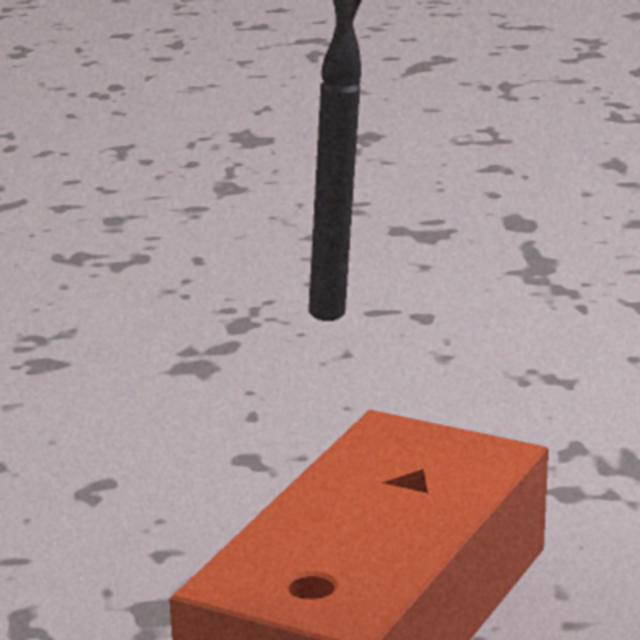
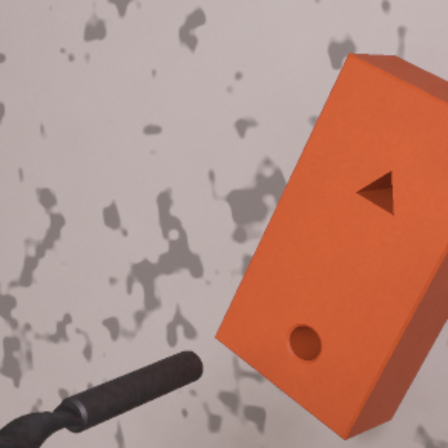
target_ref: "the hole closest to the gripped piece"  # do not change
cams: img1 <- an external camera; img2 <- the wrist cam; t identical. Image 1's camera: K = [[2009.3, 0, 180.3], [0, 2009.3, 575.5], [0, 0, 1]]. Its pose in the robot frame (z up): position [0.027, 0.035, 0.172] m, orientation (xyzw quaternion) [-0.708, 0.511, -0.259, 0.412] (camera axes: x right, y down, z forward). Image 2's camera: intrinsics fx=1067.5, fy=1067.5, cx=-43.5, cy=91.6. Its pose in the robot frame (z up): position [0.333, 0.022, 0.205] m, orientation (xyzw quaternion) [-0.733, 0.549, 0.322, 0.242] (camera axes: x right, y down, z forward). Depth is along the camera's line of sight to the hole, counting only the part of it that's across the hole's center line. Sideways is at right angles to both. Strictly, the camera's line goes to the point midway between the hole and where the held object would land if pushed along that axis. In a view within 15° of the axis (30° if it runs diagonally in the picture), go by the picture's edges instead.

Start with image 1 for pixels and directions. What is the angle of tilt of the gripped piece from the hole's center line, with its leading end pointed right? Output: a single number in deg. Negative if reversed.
-4.0
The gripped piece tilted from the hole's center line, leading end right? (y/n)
no
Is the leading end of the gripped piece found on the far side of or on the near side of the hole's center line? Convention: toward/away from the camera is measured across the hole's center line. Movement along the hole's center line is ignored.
far side
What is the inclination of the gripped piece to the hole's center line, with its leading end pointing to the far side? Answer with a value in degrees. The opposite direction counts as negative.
+2.3
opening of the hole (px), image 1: [311, 585]
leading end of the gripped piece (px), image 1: [326, 314]
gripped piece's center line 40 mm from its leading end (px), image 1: [344, 19]
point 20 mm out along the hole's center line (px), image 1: [308, 461]
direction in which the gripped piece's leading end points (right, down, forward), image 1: [-0.01, 0.83, 0.56]
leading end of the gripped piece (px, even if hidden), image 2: [191, 365]
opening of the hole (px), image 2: [303, 343]
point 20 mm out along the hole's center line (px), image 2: [245, 361]
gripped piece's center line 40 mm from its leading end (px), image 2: [35, 431]
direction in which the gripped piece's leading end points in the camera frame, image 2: [0.69, -0.04, 0.73]
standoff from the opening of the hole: 40.3 mm
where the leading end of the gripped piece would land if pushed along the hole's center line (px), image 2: [317, 328]
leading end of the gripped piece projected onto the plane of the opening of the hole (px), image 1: [331, 572]
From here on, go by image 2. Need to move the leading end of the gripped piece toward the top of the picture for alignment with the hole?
no
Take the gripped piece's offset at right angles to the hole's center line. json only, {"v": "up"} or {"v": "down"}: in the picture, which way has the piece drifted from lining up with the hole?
{"v": "up"}
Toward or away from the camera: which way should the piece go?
Away from the camera
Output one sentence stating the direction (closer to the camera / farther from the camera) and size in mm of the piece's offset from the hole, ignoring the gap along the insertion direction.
The piece is 4.0 mm closer to the camera.
